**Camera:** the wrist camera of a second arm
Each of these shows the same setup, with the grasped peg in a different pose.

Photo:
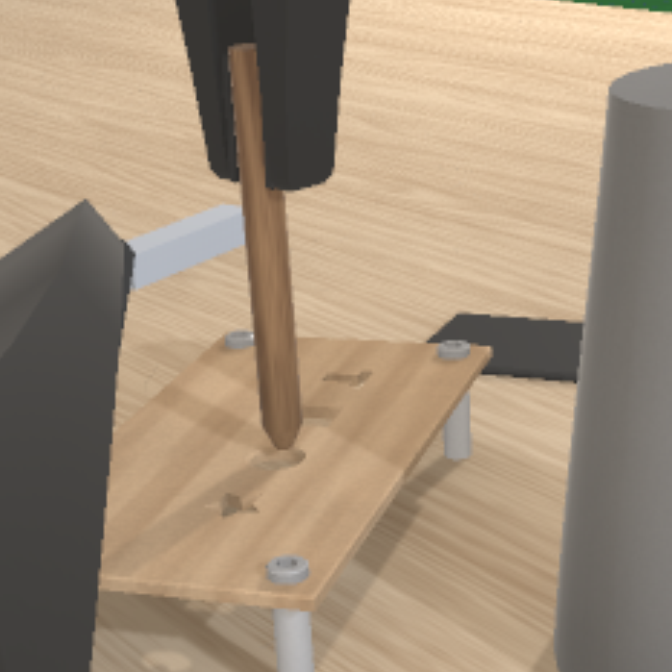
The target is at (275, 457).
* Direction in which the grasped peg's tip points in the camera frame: [0.08, 0.94, 0.34]

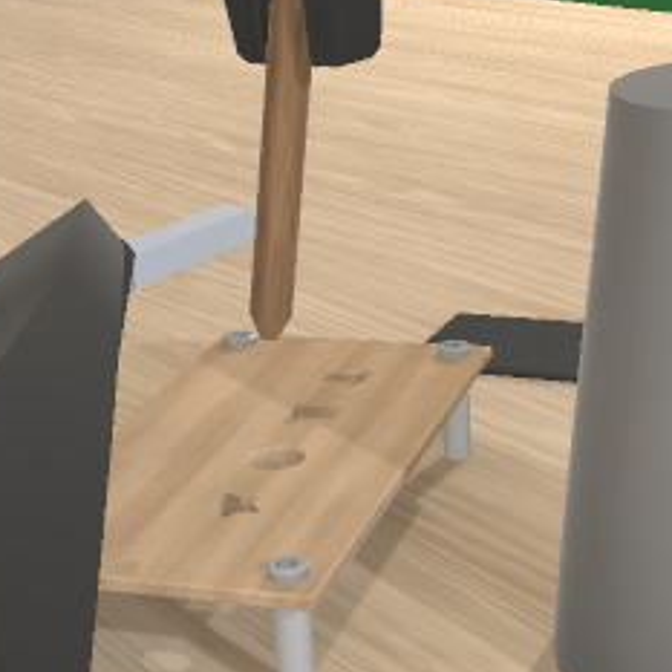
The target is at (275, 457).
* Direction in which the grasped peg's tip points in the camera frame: [-0.07, 0.91, 0.42]

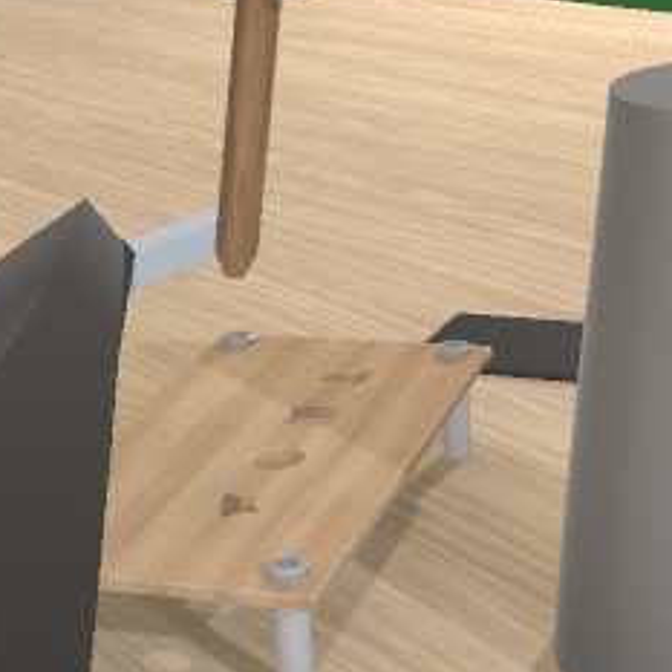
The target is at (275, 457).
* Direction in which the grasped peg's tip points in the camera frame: [-0.09, 0.95, 0.29]

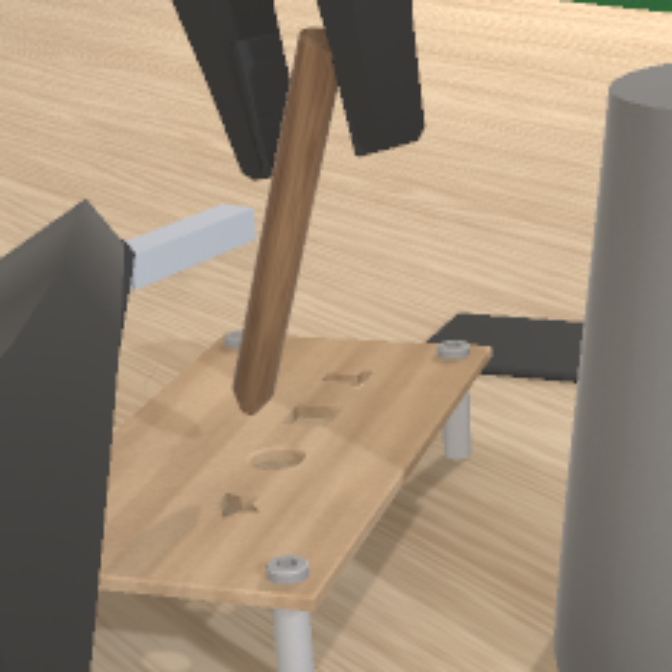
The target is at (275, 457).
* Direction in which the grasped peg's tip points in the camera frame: [-0.16, 0.78, 0.60]

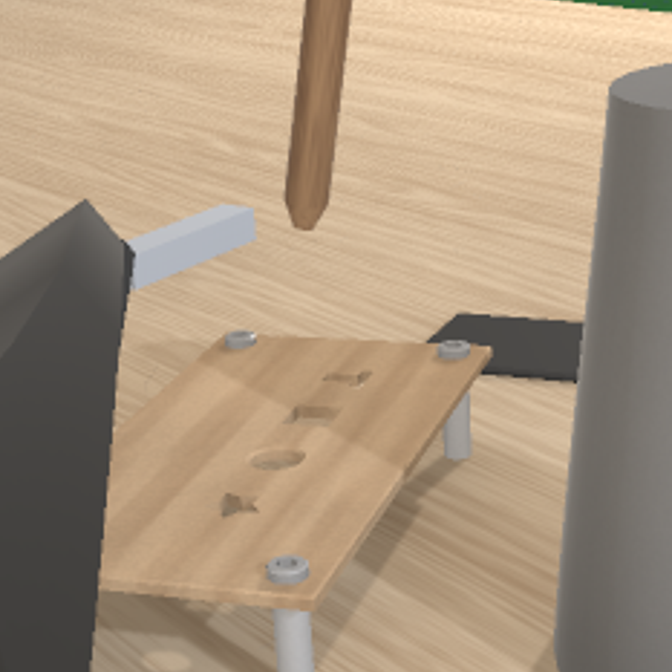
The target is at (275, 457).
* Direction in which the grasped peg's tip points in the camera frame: [-0.10, 0.95, 0.31]

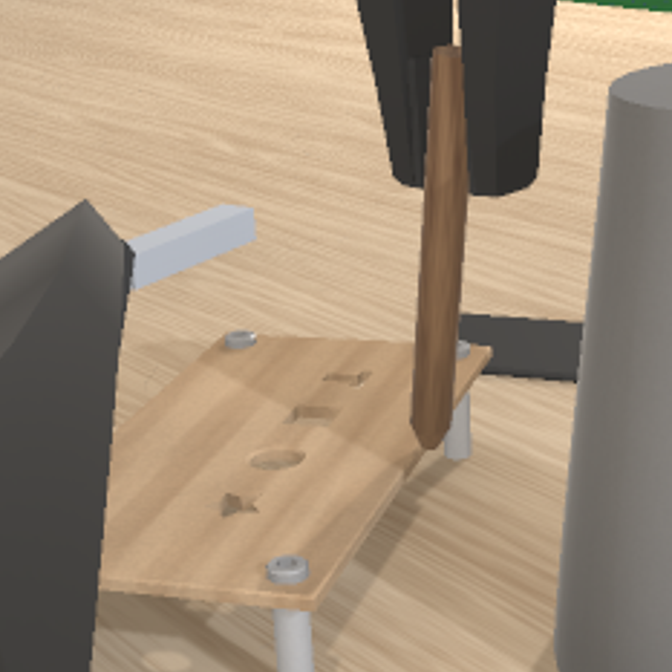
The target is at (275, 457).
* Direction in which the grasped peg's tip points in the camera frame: [-0.02, 0.89, 0.45]

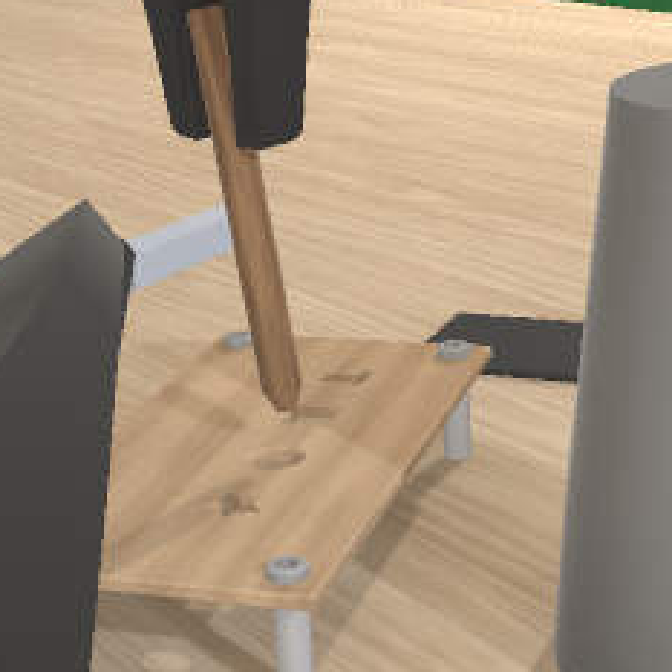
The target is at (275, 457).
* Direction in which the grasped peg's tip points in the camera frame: [0.19, 0.96, 0.22]

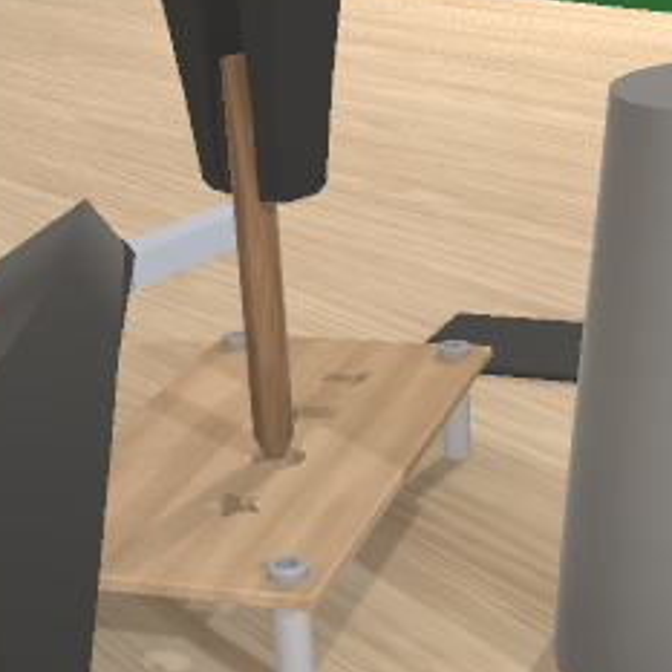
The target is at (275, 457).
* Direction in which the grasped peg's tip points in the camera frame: [0.08, 0.93, 0.36]
